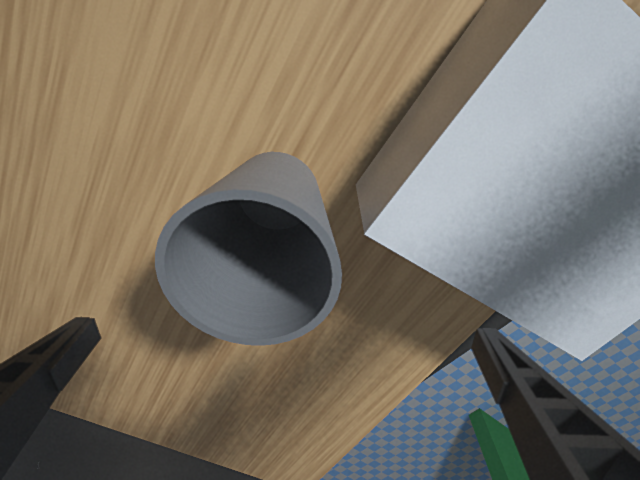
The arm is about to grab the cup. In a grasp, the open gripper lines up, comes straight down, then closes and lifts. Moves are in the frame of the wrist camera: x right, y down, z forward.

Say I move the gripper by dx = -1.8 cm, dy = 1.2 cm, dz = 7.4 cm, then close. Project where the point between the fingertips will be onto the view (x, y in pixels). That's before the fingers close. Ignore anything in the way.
[261, 318]

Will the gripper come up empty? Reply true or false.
true
